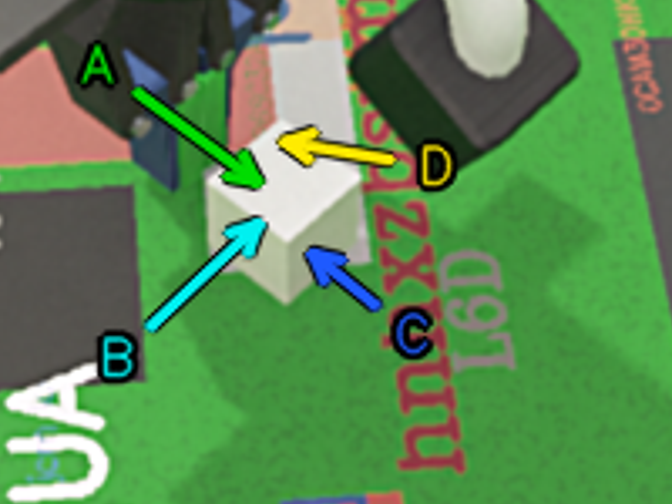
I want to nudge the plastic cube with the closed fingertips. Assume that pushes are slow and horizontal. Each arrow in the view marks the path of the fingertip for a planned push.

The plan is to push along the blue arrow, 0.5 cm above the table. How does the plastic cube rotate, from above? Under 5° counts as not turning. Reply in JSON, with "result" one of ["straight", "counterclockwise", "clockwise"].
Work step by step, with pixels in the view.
The push goes from (375, 305) to (312, 253).
In the view, it goes mostly left.
The center of mass is at (283, 212). Projected to the push's height, it's at (283, 230).
The push's line passes through the center of mass.
Pushing left, through the center of mass, slides it with almost no turn.
Answer: {"result": "straight"}
